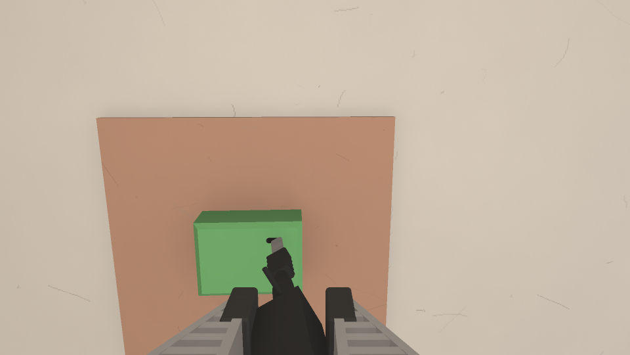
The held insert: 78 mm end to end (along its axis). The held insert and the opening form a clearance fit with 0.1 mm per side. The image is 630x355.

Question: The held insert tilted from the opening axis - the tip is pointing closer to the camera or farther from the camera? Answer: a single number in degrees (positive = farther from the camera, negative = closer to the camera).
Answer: -1
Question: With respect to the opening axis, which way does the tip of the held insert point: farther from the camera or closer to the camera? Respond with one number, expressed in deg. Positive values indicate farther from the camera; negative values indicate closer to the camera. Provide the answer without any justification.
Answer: -1
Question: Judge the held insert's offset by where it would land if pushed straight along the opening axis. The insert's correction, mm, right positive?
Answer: -1.5 mm
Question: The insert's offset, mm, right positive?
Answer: 1.5 mm
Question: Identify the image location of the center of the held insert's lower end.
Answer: (276, 240)
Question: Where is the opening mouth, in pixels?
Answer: (272, 240)
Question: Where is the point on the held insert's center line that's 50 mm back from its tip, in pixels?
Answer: (286, 313)
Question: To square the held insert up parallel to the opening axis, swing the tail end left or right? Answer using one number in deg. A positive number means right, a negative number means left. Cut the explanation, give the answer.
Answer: -6
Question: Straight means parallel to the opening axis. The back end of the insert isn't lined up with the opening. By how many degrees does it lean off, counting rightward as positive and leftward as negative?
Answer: +6°
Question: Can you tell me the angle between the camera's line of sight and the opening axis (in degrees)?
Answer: 22 degrees
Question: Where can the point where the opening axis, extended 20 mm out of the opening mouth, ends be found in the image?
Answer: (269, 262)
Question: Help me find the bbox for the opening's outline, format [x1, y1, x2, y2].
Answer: [266, 237, 279, 243]
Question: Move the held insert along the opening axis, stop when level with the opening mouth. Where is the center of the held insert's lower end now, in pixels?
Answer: (276, 240)
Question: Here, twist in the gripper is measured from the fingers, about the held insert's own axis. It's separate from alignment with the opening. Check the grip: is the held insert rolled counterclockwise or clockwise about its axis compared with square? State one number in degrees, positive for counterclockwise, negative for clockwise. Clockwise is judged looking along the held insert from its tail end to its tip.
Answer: +28
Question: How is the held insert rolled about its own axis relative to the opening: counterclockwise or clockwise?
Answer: Counterclockwise
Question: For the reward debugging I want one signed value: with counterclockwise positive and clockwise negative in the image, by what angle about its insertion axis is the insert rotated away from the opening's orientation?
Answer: 28°
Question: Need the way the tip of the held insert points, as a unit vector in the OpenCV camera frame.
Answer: [-0.15, -0.24, 0.96]
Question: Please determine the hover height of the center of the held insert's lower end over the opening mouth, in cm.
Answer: 0.06 cm
